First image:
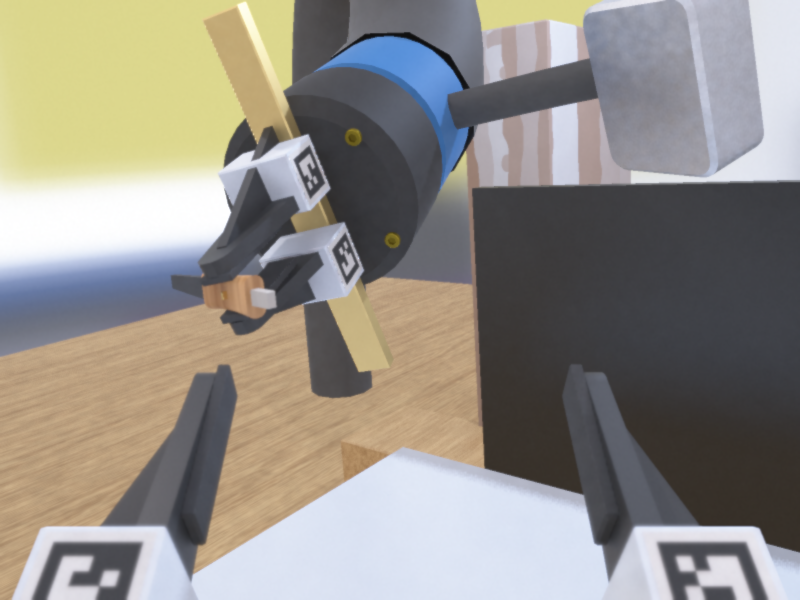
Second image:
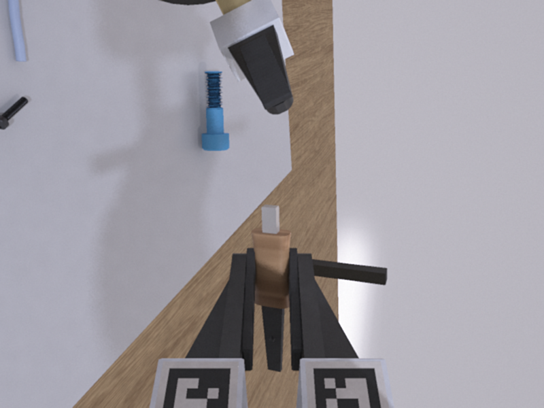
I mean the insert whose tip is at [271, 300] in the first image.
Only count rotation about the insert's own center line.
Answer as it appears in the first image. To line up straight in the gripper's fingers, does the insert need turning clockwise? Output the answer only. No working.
no
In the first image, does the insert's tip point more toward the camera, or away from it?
toward
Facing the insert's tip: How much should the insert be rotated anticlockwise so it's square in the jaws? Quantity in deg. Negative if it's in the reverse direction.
+20.6
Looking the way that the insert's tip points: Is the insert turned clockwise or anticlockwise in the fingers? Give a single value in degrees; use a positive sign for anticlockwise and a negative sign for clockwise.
+20.6
